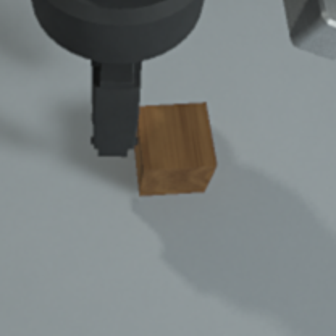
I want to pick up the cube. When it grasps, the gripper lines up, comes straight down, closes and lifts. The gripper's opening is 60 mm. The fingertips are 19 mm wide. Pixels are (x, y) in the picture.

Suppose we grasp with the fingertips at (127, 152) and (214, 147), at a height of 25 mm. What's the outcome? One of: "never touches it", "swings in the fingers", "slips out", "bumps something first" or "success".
success
